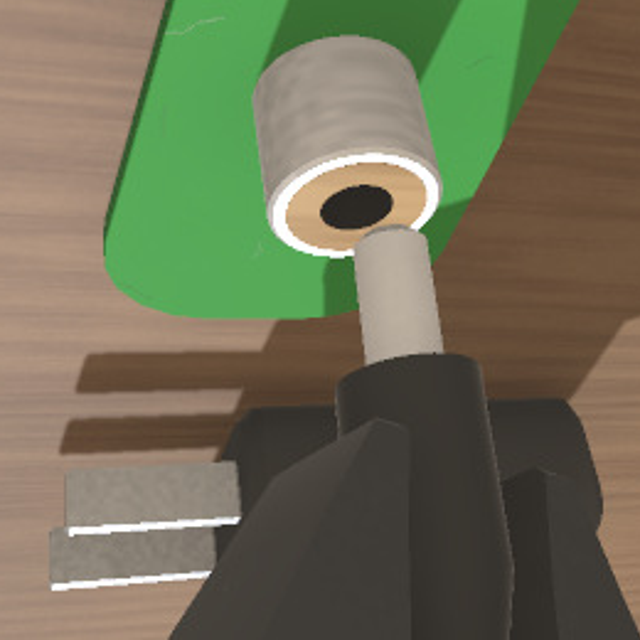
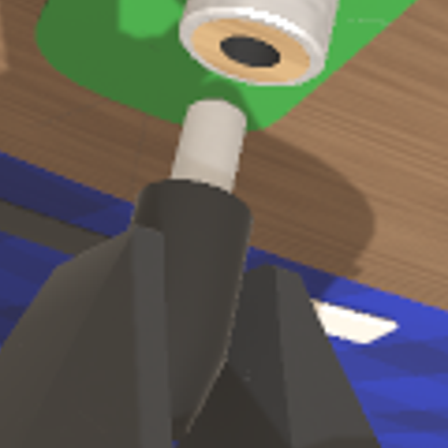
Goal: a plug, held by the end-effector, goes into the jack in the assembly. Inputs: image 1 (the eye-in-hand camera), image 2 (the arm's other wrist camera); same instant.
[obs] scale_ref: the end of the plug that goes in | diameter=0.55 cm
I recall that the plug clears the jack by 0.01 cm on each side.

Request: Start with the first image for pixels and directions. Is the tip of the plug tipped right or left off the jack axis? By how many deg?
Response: 3 degrees right
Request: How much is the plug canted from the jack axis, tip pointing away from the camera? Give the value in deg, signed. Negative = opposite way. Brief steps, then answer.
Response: If it were straight, the plug would be seen about 56° from end-on
It's seen about 65° from end-on
Its tail end leans 65 - 56 = 9° away from the camera, so its tip points toward the camera
=> -9
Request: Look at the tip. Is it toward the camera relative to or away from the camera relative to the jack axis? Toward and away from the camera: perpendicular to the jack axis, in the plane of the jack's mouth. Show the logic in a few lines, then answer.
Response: The first image: tip at x=388, y=235, jack at x=356, y=207
The second image: tip at x=218, y=110, jack at x=250, y=51
Let g be the gap along the axis, d the offset away from the first image's camera, and s the offset to the right in the first image
s ≈ 1.9 mm
In the first image it looks 2.5 mm out along the axis: 0.81 g + 0.58 d - 0.01 s = 2.5
In the second image it looks 6.1 mm out along the axis: 0.88 g - 0.46 d + 0.07 s = 6.1
Solving: g = 5.2 mm, d = -3.0 mm
=> Toward
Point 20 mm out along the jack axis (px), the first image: x=401, y=445
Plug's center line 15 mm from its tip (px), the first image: x=415, y=438
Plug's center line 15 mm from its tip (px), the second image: x=185, y=250
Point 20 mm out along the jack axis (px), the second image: x=196, y=252
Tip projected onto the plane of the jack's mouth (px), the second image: x=231, y=62
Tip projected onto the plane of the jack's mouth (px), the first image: x=377, y=180
